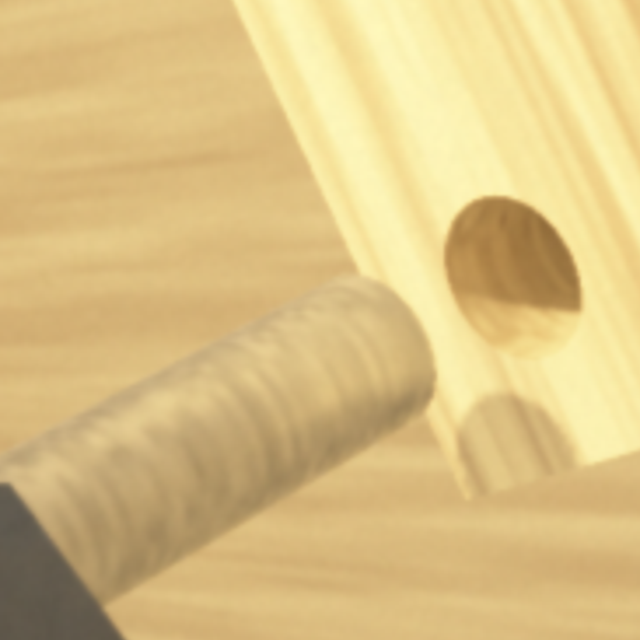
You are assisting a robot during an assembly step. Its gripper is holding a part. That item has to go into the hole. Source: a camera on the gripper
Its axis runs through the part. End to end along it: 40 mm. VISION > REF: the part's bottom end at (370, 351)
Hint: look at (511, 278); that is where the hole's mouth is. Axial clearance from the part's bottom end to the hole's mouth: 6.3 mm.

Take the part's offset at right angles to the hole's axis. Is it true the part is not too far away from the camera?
No
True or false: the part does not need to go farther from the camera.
True
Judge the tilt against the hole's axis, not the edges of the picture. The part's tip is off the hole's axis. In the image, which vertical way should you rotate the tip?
Down
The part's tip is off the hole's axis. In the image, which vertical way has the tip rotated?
Up
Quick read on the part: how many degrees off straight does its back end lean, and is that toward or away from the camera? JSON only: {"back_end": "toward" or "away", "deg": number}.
{"back_end": "toward", "deg": 1.7}
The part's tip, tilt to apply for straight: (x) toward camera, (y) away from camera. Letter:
x
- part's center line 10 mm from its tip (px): (218, 436)
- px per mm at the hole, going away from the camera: 16.1
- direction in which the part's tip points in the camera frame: [0.73, -0.36, 0.58]
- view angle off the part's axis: 47.0°
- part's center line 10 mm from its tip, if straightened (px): (211, 431)
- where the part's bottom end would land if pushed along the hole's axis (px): (463, 304)
